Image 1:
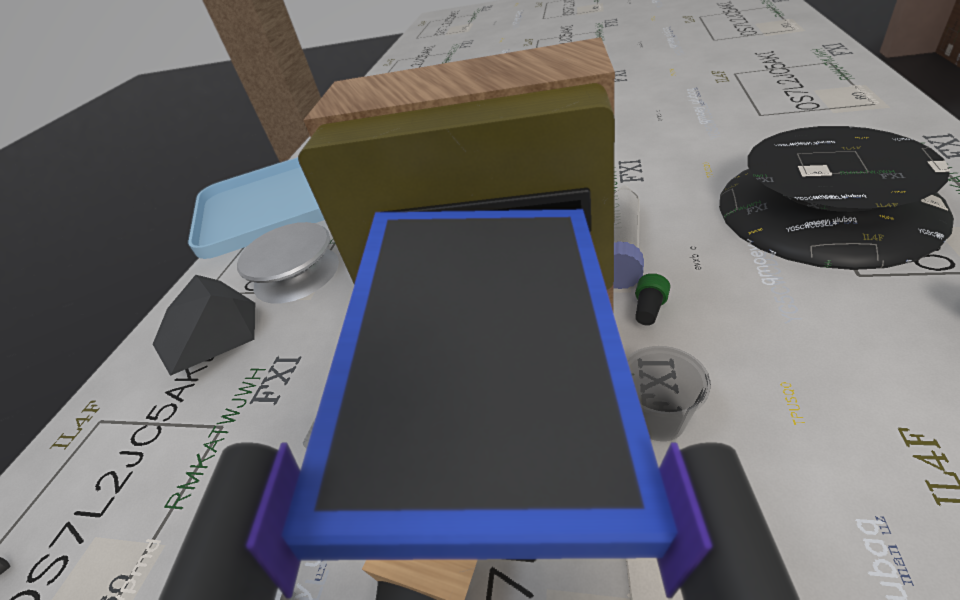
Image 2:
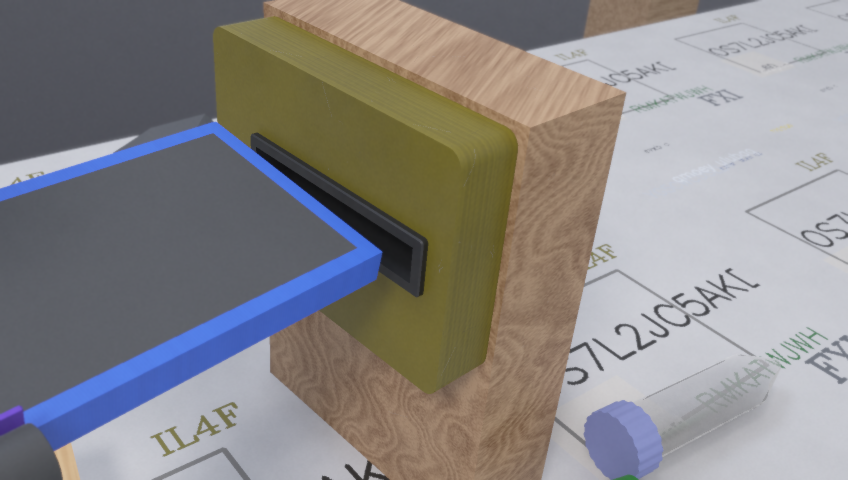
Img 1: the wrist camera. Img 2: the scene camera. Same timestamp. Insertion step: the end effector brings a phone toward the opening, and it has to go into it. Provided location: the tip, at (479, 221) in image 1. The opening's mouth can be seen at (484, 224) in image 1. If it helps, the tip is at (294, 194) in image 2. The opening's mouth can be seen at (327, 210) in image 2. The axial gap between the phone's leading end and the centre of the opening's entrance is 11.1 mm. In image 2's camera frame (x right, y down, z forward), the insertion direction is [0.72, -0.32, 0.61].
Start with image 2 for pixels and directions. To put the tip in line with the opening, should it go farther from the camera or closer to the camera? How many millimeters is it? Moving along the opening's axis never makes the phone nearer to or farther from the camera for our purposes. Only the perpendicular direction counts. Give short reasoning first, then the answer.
Image 2: tip at (294, 194), opening at (327, 210)
Image 1: tip at (479, 221), opening at (484, 224)
Let g be the gap along the axis, d the offset away from image 2's camera, and s the offset downward in image 2
s ≈ -6.7 mm
In image 2 it looks 6.3 mm out along the axis: 0.84 g + 0.54 d + 0.01 s = 6.3
In image 1 it looks -1.7 mm across the axis (right is positive): -0.63 d + 0.78 s = -1.7
Solving: g = 11.2 mm, d = -5.6 mm
Answer: 5.6 mm farther

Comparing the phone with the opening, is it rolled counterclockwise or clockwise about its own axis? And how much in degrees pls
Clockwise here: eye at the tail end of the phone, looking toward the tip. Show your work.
Across its tip, its midline runs from (220, 135) to (379, 261)
Matched to the opening, that would run from (220, 151) to (381, 245)
So it's rolled about 9° clockwise
Answer: 9 deg clockwise

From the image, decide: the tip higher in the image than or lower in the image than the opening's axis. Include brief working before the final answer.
Tip at (294, 194), opening at (327, 210)
Gap along the axis ≈ 11.1 mm
Pushed straight in, it lands at (329, 182)
Its miss has a component of 25.2 px up in the image
Scale that way ≈ 3.78 px/mm
Offset = 25.2 / 3.78 = 6.7 mm
Answer: Higher

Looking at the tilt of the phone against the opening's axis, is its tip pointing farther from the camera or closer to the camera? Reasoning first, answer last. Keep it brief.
If it were straight, the phone would be seen about 59° from end-on
It's seen about 56° from end-on
Its tail end leans 59 - 56 = 3° closer to the camera, so its tip points farther from the camera
Answer: Farther

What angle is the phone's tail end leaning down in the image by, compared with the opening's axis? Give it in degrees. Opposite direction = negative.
2
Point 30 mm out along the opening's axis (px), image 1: (477, 280)
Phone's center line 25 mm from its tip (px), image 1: (479, 270)
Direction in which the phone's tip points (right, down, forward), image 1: [0.00, -0.67, 0.75]
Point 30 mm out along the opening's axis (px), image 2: (231, 246)
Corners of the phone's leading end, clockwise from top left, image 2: (221, 125), (381, 251), (377, 271), (220, 145)
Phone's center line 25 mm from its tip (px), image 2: (213, 228)
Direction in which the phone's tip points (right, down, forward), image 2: [0.67, -0.35, 0.65]
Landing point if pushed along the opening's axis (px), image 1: (481, 202)

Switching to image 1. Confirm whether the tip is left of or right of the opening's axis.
Left
